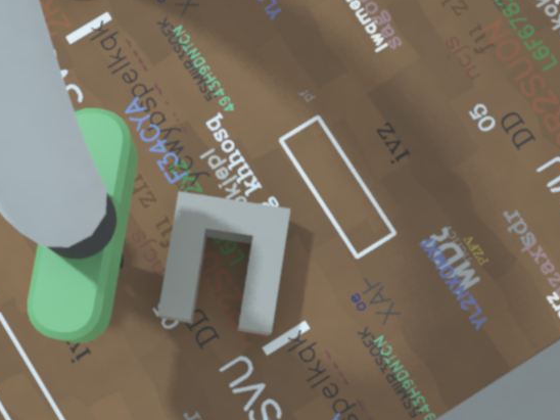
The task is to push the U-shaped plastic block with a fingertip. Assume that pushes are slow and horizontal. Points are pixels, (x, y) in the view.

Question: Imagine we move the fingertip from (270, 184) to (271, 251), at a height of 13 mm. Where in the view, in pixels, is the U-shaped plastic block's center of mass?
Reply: (225, 257)

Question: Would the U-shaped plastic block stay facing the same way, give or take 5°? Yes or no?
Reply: No
